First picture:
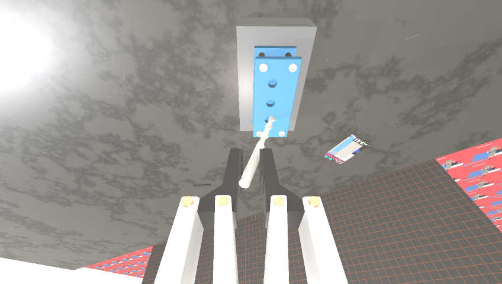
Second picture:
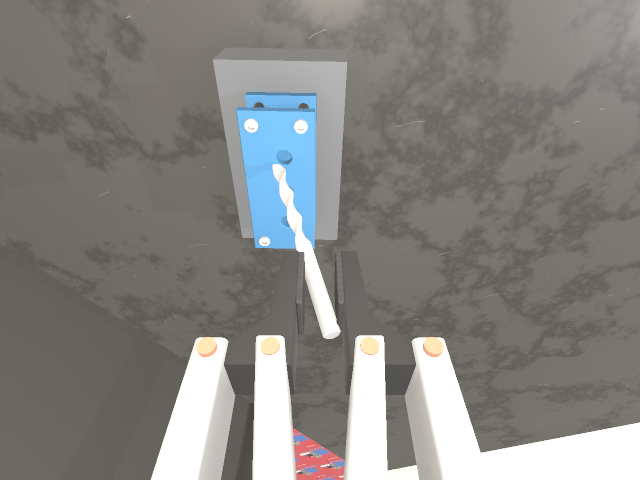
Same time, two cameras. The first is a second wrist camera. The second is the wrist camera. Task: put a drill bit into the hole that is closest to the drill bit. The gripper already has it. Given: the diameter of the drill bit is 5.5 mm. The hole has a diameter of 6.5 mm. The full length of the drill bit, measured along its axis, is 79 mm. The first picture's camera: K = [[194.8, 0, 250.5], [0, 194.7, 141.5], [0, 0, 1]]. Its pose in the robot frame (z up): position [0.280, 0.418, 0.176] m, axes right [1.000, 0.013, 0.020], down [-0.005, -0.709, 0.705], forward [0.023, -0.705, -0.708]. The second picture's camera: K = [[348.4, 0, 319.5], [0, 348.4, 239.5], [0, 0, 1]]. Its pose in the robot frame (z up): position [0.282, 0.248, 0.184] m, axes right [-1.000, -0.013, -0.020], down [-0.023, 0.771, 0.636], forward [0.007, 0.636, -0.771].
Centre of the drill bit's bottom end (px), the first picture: [272, 118]
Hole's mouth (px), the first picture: [269, 120]
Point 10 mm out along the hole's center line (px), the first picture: [270, 128]
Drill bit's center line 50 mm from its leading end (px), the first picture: [257, 152]
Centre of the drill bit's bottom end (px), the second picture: [278, 166]
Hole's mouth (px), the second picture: [283, 158]
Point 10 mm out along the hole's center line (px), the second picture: [281, 169]
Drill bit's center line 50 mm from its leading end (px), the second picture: [307, 258]
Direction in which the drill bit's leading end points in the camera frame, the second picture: [-0.27, -0.75, 0.60]
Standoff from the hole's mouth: 1 mm
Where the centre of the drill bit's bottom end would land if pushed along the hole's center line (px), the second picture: [278, 165]
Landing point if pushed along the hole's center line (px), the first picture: [272, 117]
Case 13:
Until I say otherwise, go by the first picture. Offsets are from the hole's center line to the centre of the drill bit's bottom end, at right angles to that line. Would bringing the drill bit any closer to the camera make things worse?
Yes
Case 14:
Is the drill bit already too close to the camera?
Yes
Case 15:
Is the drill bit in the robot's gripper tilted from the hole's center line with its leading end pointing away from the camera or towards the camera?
Away
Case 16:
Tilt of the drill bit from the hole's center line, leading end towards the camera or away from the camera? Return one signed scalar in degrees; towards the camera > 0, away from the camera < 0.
-15
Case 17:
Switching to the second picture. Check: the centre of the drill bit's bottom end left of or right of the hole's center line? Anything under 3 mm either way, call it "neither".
neither
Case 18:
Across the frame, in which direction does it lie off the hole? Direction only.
left
